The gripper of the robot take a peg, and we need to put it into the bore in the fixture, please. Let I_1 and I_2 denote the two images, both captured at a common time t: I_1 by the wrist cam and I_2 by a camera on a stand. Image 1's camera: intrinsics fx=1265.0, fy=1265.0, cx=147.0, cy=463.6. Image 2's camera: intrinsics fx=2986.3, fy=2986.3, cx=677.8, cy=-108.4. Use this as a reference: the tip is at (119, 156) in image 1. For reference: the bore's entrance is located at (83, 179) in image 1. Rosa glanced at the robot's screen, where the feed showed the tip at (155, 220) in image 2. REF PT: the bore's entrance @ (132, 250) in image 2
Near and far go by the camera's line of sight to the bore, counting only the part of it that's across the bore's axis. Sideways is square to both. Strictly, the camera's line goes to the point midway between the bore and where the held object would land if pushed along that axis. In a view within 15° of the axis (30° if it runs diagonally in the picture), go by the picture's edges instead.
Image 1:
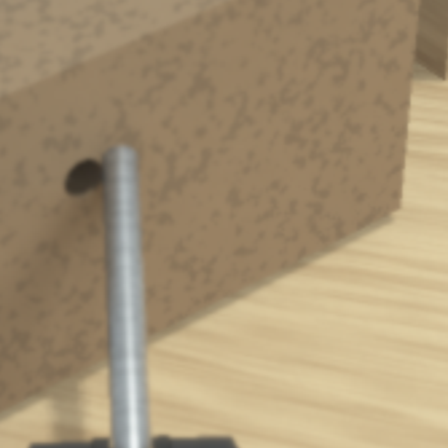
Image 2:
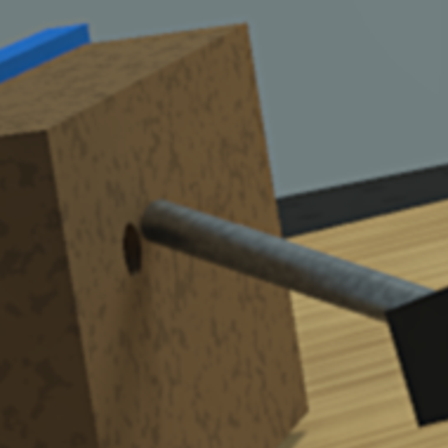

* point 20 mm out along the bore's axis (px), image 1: (171, 262)
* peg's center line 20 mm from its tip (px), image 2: (294, 267)
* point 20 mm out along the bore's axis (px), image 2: (324, 227)
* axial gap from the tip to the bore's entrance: 1 mm
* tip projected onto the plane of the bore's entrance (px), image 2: (143, 221)
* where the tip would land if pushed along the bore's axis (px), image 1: (114, 151)

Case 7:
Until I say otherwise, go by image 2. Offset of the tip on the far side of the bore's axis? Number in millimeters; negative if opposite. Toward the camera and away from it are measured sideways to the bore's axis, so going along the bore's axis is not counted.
4

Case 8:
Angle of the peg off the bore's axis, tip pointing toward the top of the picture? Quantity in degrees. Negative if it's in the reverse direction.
18

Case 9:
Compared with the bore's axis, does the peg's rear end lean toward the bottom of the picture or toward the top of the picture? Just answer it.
down

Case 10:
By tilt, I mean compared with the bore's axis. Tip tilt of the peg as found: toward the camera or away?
As found, the tip is tilted 29° away from the camera.

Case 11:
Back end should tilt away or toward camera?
away

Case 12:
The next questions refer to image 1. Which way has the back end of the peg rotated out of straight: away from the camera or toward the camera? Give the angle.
Toward the camera, 4°

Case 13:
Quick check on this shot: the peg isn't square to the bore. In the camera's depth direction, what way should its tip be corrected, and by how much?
Toward the camera, 4°
